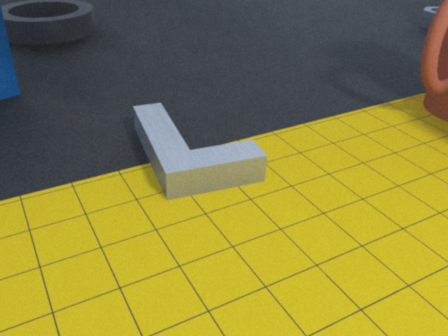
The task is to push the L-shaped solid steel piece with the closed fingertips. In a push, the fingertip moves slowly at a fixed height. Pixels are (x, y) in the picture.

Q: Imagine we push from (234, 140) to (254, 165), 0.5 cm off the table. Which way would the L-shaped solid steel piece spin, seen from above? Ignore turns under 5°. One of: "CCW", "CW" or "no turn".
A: CW
